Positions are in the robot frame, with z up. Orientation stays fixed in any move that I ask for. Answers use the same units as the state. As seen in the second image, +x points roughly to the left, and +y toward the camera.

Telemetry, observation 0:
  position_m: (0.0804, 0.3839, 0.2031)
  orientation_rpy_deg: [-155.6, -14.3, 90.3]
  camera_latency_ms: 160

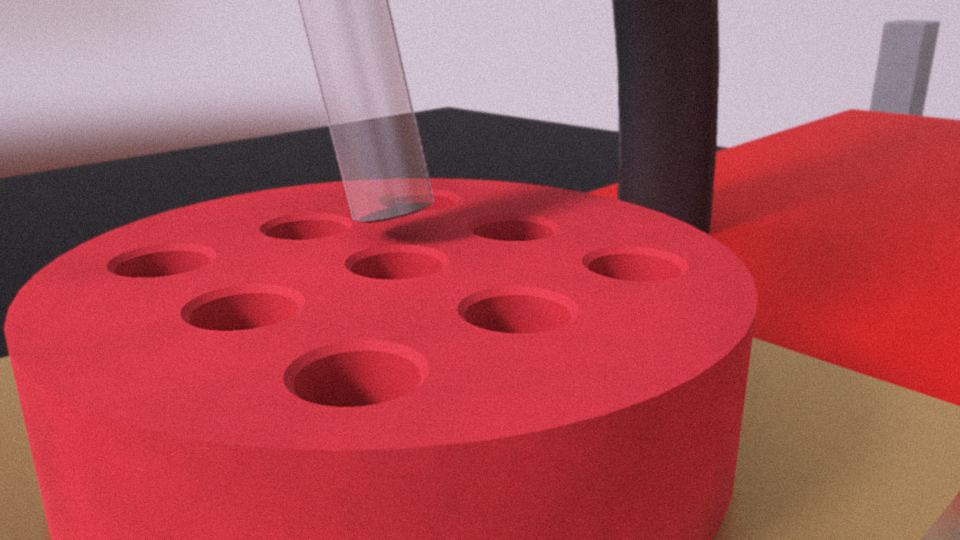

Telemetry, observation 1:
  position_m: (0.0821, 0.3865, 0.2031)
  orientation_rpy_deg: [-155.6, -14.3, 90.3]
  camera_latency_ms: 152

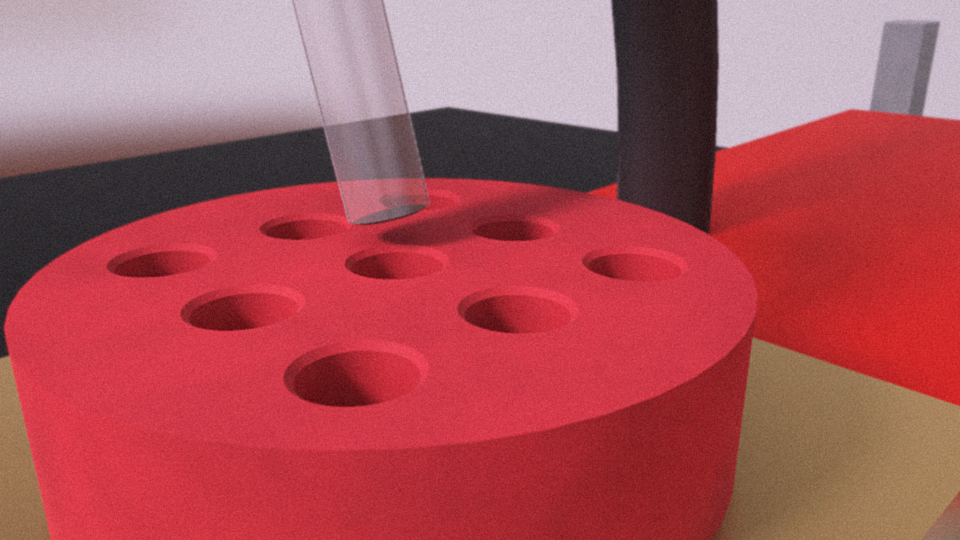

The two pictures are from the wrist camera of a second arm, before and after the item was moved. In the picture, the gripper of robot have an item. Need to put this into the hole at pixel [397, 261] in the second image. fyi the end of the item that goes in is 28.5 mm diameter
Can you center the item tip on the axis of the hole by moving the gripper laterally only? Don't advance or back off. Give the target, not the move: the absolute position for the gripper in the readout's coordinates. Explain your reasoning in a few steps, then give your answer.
Now at (0.0821, 0.3865, 0.2031)
Move by (-0.0011, 0.0193, 0.0000)
x: 0.0821 - 0.0011 = 0.0810
y: 0.3865 + 0.0193 = 0.4058
z: 0.2031 + 0.0000 = 0.2031
Answer: (0.0810, 0.4058, 0.2031)

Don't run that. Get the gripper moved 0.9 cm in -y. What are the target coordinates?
(0.0821, 0.3775, 0.2031)
